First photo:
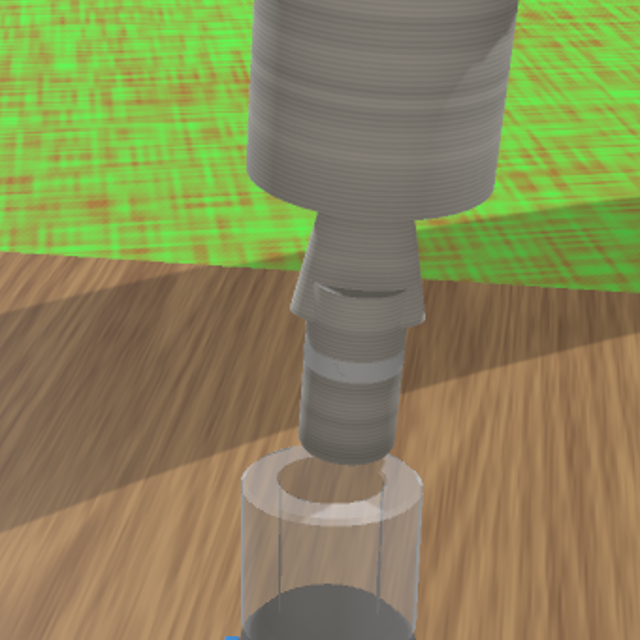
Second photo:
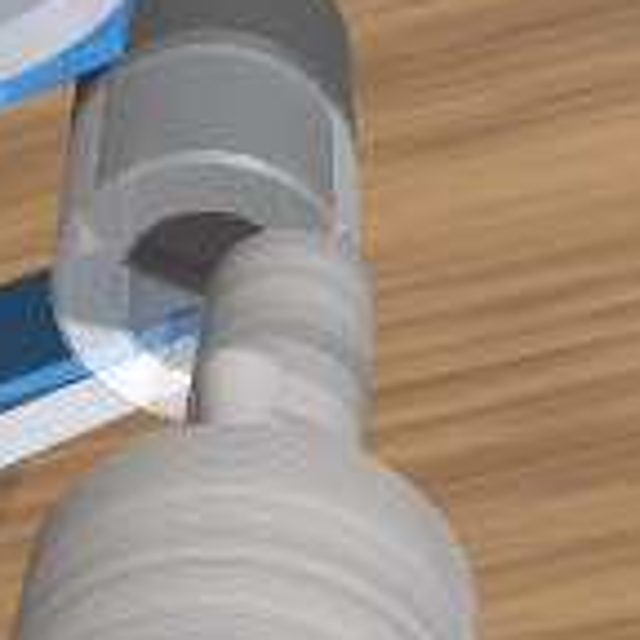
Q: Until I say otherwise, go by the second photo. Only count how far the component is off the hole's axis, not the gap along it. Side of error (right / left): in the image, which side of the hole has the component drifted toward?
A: Right
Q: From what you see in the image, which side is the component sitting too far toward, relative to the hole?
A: The right
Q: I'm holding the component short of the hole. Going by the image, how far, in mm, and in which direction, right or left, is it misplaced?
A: 3.9 mm, right
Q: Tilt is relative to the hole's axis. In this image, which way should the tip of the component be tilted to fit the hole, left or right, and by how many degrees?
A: Left, 4 degrees
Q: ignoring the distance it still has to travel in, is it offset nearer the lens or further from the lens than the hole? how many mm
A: nearer the lens, 0.7 mm
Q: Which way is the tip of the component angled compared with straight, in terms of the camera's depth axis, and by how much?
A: Toward the camera, 6°
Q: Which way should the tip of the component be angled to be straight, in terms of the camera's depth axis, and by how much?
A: Away from the camera, 6°
